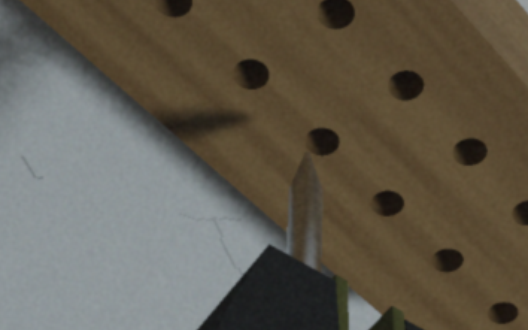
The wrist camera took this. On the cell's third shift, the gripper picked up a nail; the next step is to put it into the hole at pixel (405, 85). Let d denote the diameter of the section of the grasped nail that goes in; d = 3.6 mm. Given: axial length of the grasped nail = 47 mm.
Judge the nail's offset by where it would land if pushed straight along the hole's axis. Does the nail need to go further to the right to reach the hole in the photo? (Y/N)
Y
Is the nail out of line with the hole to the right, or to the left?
left
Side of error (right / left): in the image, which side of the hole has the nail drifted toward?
Left
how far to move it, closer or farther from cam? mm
closer, 3.6 mm
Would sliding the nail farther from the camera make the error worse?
Yes
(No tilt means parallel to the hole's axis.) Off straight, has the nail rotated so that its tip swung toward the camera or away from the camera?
Toward the camera
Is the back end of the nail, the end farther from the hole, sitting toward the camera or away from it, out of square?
Away from it
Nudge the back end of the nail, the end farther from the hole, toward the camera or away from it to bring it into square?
Toward the camera
